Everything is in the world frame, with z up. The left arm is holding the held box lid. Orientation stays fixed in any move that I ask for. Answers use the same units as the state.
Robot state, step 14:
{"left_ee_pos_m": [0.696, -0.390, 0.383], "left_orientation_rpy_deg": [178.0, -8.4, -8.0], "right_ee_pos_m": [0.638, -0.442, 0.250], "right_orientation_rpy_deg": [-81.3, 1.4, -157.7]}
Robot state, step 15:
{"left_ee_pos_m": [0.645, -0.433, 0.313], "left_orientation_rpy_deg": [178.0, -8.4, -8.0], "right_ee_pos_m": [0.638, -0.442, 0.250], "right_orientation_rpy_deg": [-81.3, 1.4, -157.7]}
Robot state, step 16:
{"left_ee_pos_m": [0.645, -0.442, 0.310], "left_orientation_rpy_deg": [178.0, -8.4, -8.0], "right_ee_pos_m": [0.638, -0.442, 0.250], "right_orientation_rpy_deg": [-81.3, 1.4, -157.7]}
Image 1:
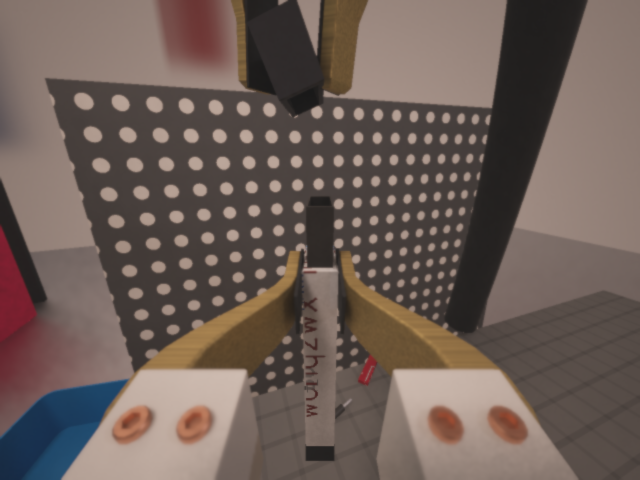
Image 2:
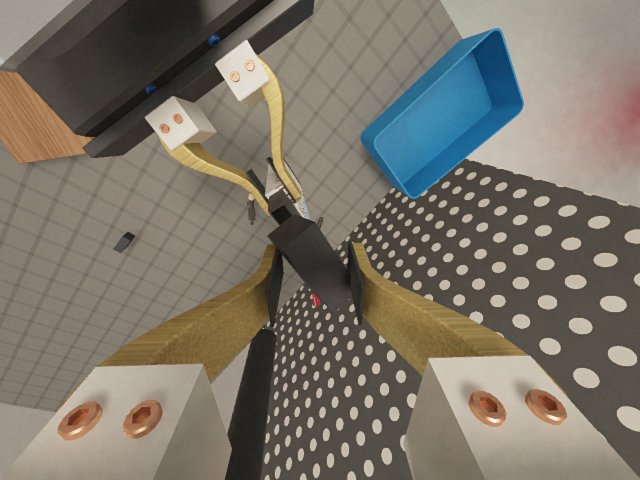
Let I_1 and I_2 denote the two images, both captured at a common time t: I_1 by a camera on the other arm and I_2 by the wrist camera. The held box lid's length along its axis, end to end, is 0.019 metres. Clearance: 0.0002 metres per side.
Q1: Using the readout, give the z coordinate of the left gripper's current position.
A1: 0.310

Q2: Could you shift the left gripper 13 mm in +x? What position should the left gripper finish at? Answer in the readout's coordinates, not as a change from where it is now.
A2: [0.658, -0.442, 0.310]

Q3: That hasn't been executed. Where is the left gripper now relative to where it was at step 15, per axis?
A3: [0.000, -0.009, -0.003]
